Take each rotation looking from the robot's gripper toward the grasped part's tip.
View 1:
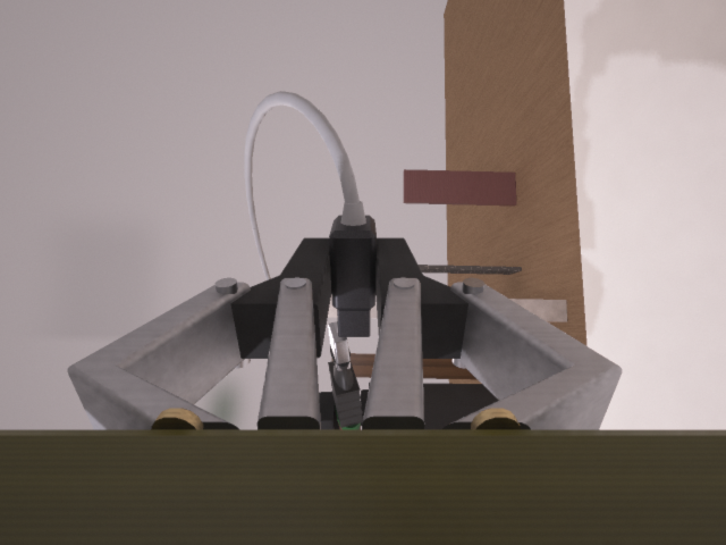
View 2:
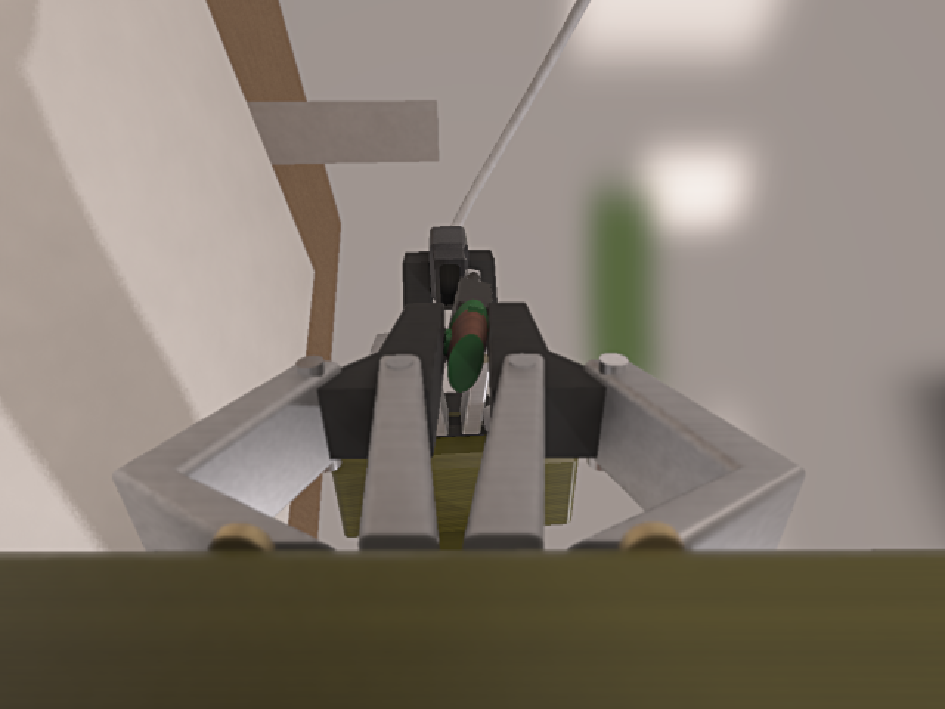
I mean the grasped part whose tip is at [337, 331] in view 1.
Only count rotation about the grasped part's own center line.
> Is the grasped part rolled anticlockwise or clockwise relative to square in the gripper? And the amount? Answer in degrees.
Clockwise, 14°
